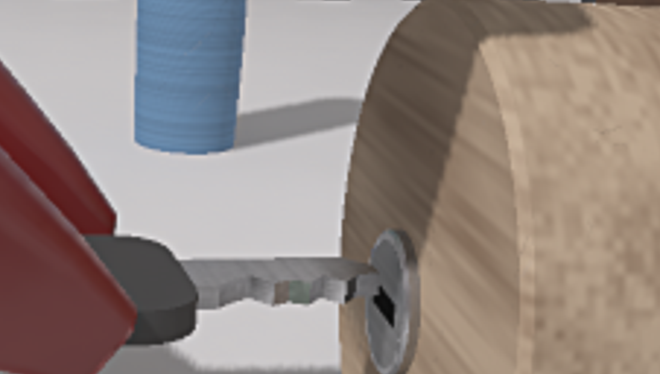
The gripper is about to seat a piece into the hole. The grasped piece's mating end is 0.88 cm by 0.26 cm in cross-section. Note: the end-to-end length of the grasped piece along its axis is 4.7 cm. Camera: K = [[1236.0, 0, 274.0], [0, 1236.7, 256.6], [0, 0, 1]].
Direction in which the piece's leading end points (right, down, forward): [0.95, -0.02, 0.30]

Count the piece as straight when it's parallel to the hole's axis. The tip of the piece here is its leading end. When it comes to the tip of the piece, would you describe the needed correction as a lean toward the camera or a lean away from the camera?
Toward

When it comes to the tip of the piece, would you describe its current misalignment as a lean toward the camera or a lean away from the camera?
Away
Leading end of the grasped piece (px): (374, 279)

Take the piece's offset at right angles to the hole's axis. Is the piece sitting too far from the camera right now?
No

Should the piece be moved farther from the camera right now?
Yes
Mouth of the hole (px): (384, 303)
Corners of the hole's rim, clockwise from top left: (375, 278), (396, 305), (393, 330), (373, 301)
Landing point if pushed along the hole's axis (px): (391, 280)

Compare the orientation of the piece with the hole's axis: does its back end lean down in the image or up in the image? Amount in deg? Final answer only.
Down, 2 degrees

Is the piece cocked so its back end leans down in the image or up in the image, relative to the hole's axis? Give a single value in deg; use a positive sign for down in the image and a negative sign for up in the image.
+2
